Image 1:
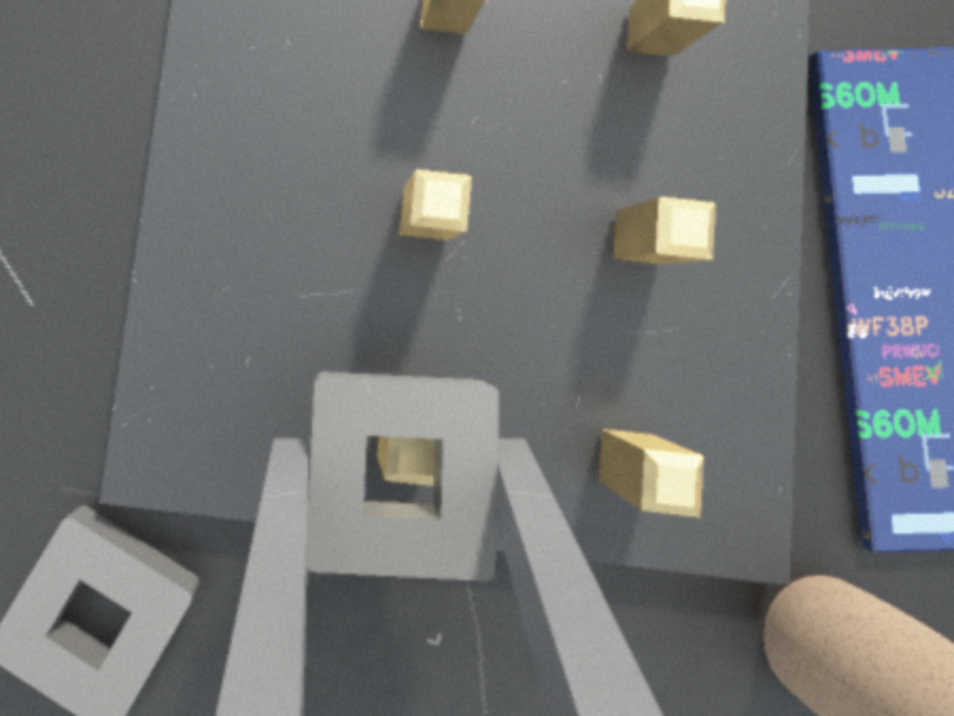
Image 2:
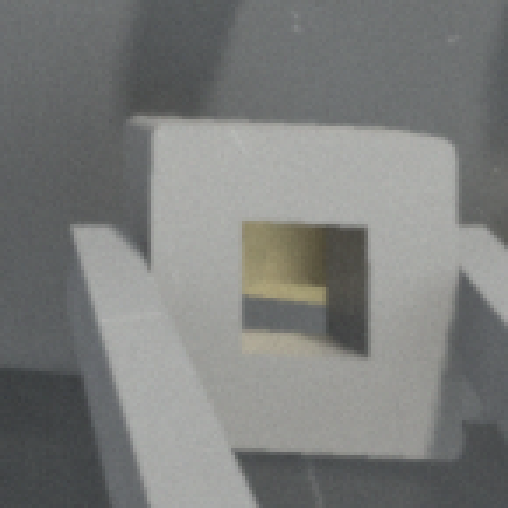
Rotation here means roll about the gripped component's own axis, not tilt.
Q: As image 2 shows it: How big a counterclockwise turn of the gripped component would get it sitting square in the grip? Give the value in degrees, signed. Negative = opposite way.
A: 3

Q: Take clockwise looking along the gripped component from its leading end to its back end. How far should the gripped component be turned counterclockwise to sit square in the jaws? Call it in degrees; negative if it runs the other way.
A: -3

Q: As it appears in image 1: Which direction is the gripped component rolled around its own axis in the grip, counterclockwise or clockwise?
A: clockwise

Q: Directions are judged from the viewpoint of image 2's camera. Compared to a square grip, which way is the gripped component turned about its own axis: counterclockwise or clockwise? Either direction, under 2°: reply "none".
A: clockwise
